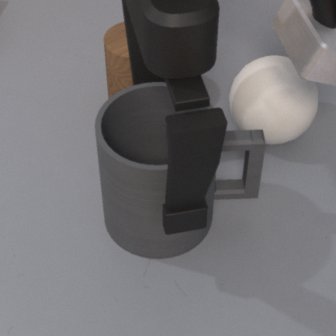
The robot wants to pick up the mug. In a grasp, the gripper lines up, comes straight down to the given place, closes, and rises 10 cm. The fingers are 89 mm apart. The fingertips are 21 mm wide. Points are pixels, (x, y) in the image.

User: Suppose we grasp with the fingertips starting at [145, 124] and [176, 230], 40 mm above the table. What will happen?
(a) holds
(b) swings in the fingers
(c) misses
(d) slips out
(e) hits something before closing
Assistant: a
